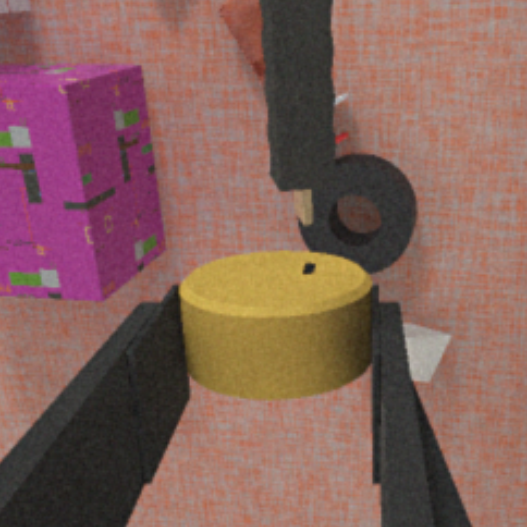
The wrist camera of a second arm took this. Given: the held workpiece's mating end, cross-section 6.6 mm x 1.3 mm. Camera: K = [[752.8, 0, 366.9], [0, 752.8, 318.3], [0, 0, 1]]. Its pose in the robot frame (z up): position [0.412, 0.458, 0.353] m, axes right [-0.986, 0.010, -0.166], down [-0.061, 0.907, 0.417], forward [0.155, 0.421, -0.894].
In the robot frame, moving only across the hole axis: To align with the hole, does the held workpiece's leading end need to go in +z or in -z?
-z
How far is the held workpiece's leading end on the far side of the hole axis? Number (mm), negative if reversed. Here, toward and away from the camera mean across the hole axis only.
-34.0
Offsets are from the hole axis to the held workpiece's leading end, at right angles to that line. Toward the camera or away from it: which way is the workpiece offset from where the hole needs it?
Toward
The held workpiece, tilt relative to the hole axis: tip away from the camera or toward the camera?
away
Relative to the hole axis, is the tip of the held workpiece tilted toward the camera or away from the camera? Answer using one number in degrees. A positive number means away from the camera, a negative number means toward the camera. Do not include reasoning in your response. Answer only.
5
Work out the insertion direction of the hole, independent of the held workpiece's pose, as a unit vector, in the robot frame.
[0.00, 1.00, 0.06]
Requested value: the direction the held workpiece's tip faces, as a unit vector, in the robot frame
[0.01, 1.00, -0.03]
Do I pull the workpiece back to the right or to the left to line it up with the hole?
right
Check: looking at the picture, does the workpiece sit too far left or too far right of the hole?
Too far left
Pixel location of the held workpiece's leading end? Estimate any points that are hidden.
[303, 217]
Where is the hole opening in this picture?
[309, 268]
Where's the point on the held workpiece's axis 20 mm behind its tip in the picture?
[297, 61]
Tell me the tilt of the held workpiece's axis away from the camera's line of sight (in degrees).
71°
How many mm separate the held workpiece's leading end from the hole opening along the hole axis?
17.9 mm
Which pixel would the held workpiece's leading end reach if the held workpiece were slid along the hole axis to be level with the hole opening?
[307, 341]
